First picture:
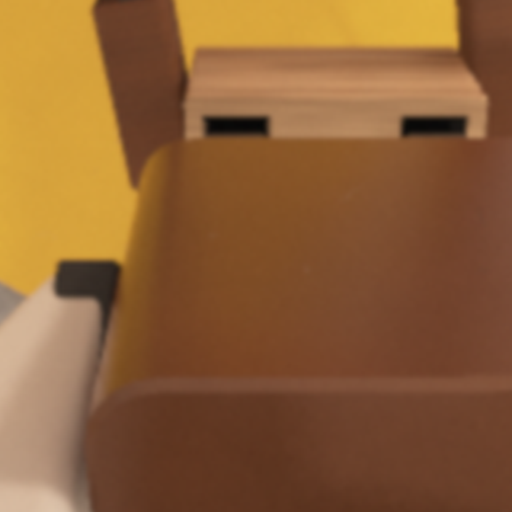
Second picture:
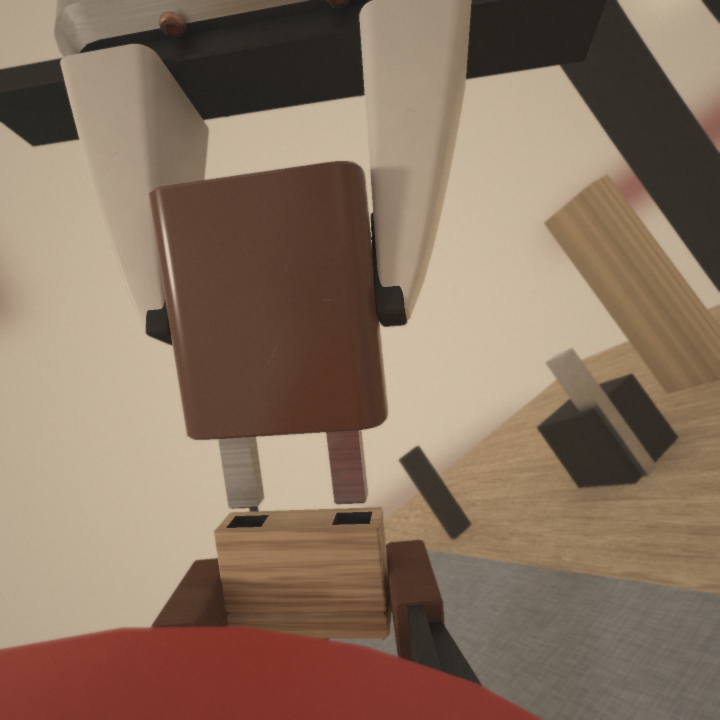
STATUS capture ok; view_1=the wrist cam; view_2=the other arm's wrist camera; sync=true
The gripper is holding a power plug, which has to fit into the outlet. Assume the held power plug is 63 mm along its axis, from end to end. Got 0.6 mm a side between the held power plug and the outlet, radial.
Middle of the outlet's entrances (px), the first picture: (334, 137)
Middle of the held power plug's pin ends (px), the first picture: (335, 151)
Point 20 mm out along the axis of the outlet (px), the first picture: (346, 203)
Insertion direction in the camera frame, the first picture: [0.00, -0.47, 0.88]
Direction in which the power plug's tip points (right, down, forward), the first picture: [-0.01, -0.48, 0.88]
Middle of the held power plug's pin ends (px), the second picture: (298, 502)
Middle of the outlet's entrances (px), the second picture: (299, 519)
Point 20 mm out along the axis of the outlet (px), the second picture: (287, 424)
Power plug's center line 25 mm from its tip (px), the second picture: (283, 382)
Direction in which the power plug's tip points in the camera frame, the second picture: [0.10, 0.98, 0.14]
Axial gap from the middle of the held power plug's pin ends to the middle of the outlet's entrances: 3.5 mm
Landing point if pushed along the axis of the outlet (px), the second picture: (300, 518)
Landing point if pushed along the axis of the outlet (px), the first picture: (333, 141)

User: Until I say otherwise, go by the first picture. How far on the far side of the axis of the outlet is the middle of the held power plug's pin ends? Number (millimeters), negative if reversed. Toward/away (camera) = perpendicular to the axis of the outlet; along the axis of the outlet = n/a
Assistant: 0.4

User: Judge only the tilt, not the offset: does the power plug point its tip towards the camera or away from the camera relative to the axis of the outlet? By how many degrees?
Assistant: 0°

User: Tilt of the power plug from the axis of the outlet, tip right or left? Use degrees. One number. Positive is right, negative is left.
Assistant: 0

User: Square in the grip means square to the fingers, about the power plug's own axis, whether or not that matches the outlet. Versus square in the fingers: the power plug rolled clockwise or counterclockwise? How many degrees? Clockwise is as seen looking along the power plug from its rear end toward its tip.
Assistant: 0°

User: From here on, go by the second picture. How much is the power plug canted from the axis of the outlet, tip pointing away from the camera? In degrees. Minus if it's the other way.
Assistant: 0
